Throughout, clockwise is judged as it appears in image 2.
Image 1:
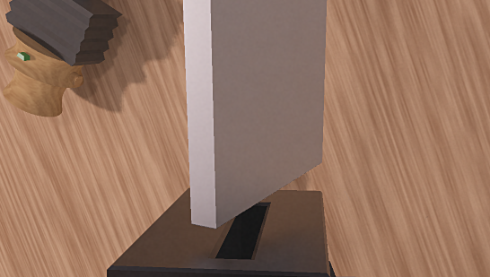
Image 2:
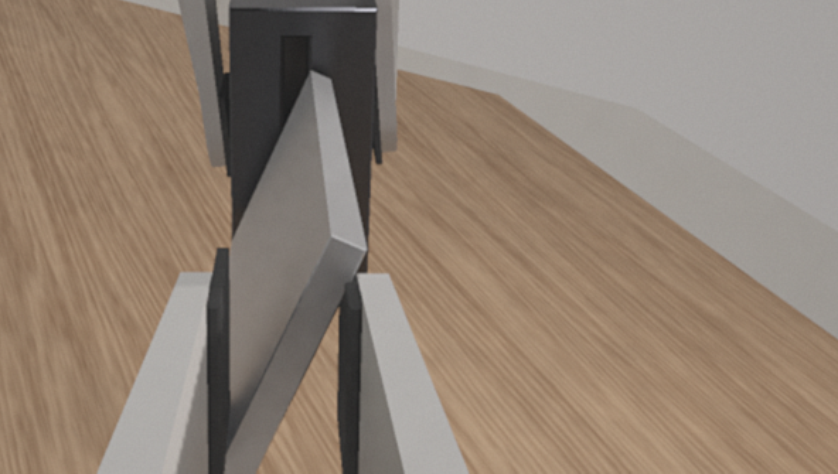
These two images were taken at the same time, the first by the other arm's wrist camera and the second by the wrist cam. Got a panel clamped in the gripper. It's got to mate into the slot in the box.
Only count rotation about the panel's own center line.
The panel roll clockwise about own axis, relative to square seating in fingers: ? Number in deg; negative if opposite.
24
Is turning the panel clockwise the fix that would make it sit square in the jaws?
No
